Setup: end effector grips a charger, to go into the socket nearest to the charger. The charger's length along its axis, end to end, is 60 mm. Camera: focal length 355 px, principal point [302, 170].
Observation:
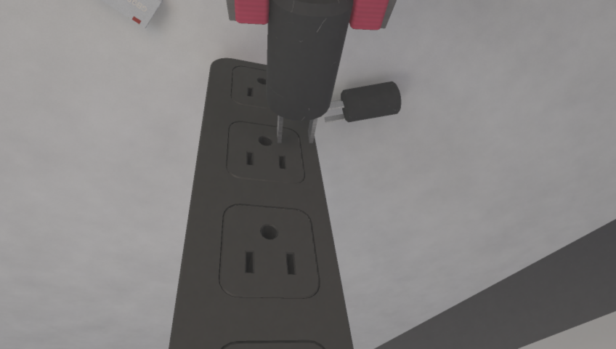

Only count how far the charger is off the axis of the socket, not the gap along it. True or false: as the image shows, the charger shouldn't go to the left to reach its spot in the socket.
False
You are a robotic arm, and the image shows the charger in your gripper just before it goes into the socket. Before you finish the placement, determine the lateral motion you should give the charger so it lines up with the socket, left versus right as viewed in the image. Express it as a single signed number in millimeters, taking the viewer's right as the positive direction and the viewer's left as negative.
-8 mm
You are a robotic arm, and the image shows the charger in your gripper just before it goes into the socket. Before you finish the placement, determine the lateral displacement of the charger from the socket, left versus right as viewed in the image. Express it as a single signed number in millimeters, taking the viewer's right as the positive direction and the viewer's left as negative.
+8 mm
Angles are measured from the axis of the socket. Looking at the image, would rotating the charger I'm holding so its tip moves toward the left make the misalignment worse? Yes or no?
No
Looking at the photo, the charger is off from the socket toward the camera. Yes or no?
No
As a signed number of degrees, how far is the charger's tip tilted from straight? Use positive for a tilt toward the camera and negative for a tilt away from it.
-10.7°
